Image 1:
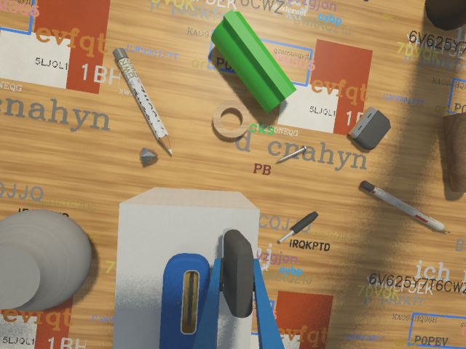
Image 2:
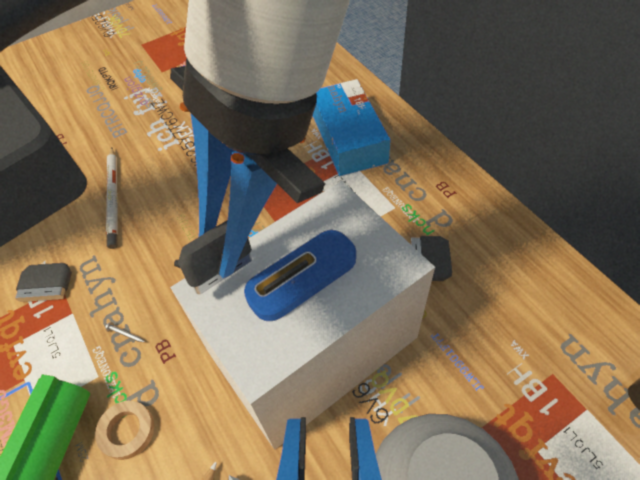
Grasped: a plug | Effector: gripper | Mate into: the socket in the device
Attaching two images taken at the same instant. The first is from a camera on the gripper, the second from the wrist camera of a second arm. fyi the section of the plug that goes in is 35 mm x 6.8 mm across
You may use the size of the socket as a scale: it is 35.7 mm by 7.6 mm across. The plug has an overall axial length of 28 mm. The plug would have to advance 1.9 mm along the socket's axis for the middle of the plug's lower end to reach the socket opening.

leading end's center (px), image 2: (223, 274)
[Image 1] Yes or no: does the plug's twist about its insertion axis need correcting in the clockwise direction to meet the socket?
Yes
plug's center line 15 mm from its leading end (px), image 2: (216, 255)
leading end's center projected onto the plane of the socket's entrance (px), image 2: (224, 276)
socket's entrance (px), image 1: (190, 302)
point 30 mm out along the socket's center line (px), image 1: (185, 341)
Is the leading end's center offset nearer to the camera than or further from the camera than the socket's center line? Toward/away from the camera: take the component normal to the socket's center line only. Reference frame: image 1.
nearer
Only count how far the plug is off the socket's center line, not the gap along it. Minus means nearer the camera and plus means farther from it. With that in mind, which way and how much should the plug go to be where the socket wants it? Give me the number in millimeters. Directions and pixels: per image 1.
+25.1 mm
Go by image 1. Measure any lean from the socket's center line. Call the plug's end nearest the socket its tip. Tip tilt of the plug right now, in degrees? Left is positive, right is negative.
+10.7°
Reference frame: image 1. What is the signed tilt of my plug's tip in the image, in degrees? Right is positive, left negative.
-10.7°
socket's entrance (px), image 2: (285, 273)
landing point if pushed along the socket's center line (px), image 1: (227, 256)
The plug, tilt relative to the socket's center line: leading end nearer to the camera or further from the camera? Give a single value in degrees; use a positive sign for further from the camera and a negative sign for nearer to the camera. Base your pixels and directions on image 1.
-4.3
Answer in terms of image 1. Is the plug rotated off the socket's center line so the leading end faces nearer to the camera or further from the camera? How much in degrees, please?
4.3° nearer
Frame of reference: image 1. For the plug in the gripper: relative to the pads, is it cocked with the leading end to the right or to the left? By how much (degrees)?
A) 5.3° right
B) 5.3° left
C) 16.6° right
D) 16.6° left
D
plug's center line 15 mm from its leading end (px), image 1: (236, 271)
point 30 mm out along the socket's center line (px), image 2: (279, 242)
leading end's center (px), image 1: (228, 258)
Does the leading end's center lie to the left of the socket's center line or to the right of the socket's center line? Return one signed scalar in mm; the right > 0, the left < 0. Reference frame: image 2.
-31.5
